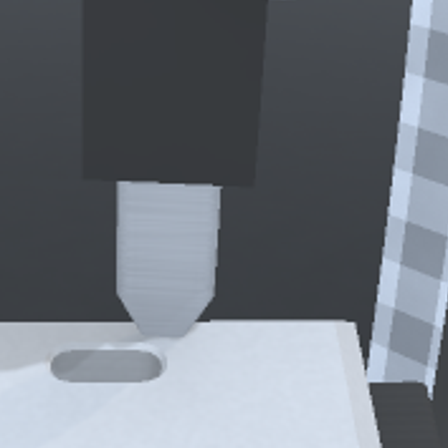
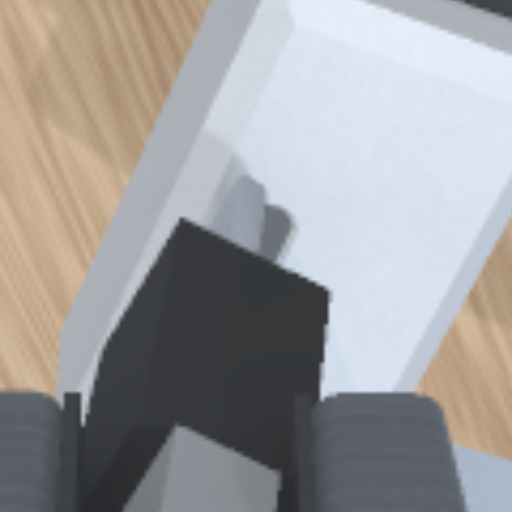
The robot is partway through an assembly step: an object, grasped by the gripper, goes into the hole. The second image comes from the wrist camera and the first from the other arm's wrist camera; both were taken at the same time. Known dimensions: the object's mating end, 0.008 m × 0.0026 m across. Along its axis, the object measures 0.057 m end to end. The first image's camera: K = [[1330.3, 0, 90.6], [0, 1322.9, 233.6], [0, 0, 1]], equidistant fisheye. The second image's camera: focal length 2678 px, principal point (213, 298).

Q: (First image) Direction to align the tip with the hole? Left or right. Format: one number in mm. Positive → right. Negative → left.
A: -5

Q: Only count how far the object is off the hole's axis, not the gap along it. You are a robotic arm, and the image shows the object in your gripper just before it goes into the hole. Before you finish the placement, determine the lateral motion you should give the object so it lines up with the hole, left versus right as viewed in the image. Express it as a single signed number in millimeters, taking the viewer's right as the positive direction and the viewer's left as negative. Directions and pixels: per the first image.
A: -5 mm

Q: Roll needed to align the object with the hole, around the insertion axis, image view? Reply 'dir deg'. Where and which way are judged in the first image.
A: ccw 4.8

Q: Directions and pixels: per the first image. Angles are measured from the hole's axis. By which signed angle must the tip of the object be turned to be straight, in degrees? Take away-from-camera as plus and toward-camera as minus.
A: +6.1°

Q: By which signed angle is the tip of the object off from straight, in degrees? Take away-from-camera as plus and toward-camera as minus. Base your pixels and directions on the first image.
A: -6.1°

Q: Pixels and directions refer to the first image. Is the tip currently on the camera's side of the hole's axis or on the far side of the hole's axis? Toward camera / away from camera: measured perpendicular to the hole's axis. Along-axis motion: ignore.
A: Far side

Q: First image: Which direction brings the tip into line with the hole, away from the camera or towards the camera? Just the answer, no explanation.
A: Towards
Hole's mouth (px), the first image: (106, 362)
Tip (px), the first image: (163, 332)
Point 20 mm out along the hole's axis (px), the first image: (108, 162)
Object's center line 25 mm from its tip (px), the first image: (174, 59)
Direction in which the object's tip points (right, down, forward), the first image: [0.00, 0.84, 0.54]
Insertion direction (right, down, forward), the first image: [0.00, 0.78, 0.63]
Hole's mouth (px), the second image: (253, 257)
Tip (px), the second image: (236, 195)
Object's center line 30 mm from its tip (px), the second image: (197, 420)
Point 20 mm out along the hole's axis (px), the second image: (258, 414)
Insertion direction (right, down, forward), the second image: [0.00, -0.56, 0.83]
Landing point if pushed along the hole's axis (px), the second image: (236, 193)
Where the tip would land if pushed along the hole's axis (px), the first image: (163, 334)
